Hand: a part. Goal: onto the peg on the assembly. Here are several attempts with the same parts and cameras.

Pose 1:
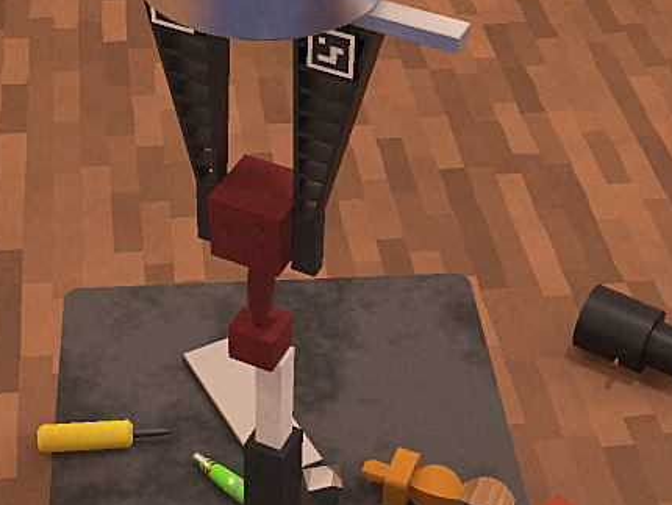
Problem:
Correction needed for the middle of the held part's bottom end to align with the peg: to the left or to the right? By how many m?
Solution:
Right, 0.0054 m

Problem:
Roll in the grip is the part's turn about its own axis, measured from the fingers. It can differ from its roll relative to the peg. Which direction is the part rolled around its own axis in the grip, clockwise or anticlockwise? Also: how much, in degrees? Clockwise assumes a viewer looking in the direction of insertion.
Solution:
0°

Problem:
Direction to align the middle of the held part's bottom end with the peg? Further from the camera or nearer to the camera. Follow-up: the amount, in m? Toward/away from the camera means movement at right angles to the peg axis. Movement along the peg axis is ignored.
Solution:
Further, 0.0005 m

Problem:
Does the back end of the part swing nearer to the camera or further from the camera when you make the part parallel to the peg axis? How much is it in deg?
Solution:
0°

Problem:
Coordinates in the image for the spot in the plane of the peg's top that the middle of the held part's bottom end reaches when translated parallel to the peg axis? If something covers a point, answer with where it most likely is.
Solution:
[260, 352]

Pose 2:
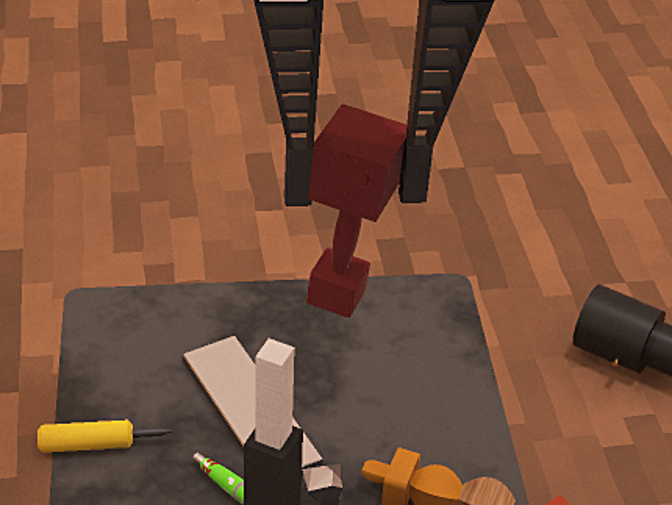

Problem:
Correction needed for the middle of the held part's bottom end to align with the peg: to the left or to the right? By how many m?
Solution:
Left, 0.0220 m

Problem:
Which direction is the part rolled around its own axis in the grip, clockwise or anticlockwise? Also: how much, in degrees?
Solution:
Clockwise, 28°

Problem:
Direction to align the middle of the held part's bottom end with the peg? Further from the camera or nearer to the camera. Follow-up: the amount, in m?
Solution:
Nearer, 0.0230 m

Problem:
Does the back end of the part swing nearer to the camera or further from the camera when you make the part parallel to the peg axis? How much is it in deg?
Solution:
Nearer, 1°

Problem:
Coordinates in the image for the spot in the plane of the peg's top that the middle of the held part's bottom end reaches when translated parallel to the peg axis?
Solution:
[334, 311]

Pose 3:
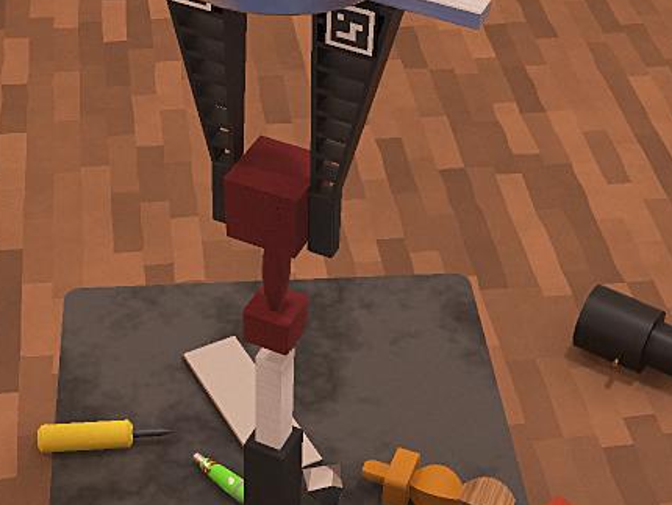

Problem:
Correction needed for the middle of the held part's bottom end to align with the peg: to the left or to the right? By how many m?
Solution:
0.0000 m

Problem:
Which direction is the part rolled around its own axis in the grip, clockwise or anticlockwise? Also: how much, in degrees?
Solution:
0°

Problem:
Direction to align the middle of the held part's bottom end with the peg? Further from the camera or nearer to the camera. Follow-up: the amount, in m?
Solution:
0.0000 m

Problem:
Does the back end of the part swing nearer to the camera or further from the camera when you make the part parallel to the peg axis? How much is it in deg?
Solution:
0°

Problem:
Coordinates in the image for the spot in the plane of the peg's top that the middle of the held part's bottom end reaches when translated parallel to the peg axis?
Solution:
[275, 351]

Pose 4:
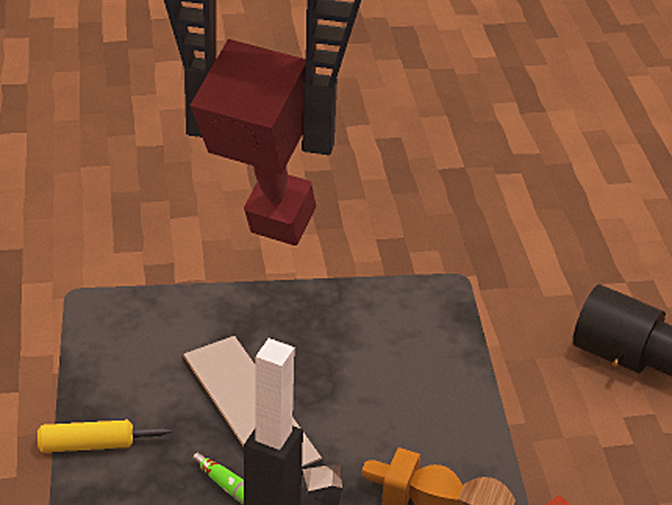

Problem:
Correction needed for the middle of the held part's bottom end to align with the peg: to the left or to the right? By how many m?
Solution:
Left, 0.0021 m

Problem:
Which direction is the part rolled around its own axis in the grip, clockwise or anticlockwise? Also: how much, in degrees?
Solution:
Clockwise, 12°

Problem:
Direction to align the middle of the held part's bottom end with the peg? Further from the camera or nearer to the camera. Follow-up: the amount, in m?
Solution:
Nearer, 0.0043 m

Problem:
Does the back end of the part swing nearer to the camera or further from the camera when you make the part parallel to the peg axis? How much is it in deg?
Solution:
Further, 18°

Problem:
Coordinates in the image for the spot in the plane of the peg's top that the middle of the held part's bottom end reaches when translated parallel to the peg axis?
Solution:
[280, 343]

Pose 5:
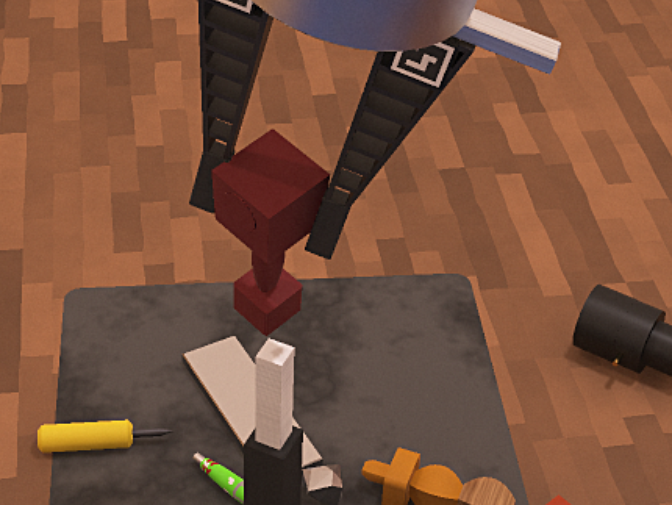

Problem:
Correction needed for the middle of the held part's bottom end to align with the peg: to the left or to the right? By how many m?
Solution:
Right, 0.0032 m

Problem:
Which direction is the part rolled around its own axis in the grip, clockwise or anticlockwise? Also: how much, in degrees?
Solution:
Clockwise, 27°

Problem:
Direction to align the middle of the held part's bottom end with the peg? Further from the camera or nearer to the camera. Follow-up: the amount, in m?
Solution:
Nearer, 0.0037 m

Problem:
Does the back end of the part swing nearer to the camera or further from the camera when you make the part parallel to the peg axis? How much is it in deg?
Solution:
Further, 12°

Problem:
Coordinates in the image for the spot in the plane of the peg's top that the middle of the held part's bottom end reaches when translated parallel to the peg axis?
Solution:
[266, 344]

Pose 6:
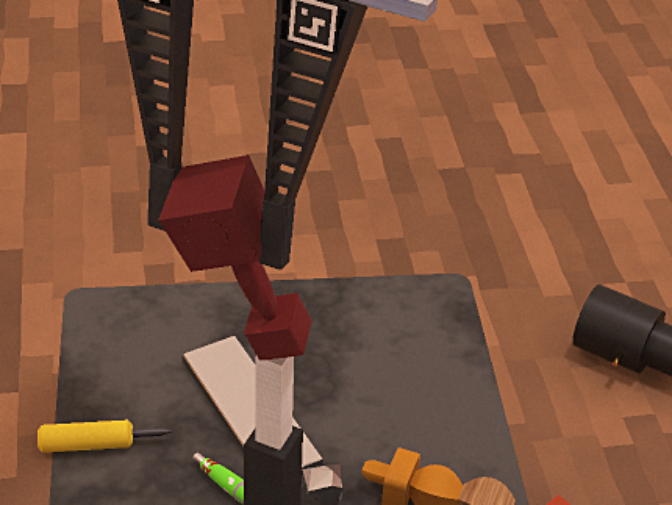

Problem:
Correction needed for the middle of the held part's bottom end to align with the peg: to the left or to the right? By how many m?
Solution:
Left, 0.0038 m

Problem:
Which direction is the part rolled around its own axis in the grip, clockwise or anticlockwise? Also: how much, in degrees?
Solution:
Anticlockwise, 16°

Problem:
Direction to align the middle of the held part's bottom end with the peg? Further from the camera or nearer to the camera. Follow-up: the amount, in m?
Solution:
Nearer, 0.0002 m

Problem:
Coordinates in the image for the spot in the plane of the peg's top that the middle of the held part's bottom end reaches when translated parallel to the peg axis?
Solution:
[285, 351]

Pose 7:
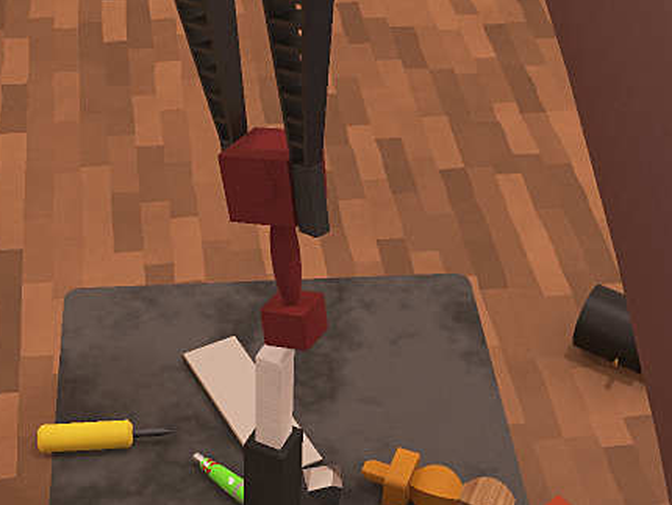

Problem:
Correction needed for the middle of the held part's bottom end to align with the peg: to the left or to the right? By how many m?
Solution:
Left, 0.0079 m

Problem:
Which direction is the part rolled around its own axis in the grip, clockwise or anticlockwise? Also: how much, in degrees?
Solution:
Anticlockwise, 23°

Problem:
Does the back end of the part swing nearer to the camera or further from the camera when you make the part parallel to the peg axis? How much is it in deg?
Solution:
Nearer, 16°

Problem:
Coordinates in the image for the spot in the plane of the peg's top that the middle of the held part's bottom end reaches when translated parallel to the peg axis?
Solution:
[296, 352]

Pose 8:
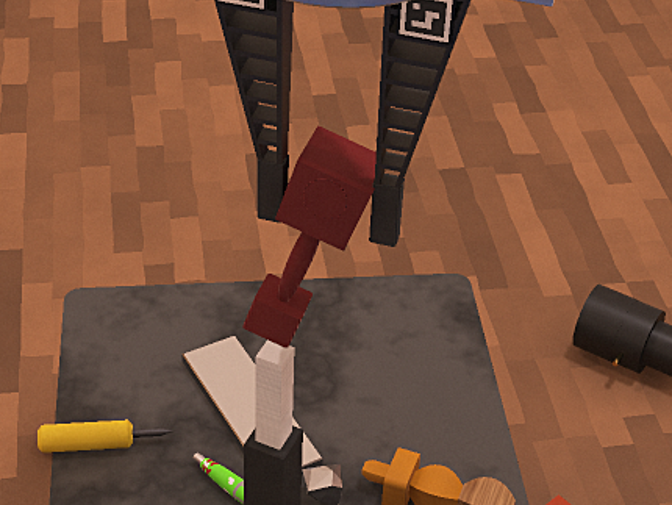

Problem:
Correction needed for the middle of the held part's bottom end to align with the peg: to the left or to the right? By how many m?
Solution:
Right, 0.0015 m

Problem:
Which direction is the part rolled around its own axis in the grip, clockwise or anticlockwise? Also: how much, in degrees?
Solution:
Anticlockwise, 1°

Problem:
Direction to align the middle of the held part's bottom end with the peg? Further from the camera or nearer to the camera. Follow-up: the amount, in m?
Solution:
Nearer, 0.0003 m

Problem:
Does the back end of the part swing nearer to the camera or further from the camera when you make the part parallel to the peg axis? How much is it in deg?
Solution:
Nearer, 4°

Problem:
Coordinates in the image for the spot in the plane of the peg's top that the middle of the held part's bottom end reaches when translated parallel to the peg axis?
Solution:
[271, 351]
